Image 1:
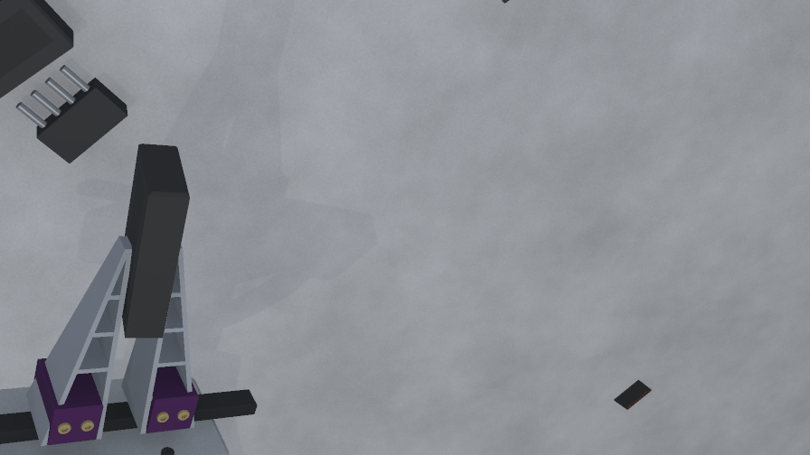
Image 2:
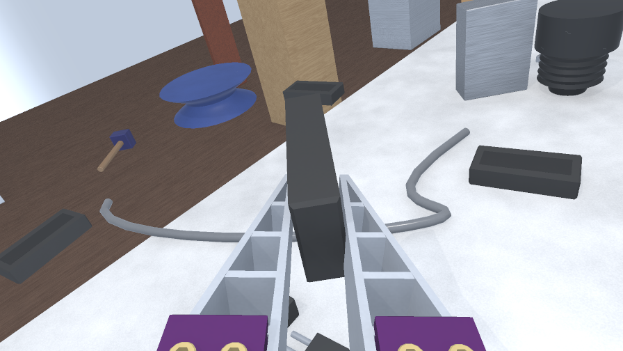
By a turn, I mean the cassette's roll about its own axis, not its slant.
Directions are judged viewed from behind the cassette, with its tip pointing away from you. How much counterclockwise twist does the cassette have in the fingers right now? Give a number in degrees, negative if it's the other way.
9
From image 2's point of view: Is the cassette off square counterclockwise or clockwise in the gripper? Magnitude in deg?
9° counterclockwise
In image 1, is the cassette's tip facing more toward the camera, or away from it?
toward
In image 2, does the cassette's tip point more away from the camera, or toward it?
away
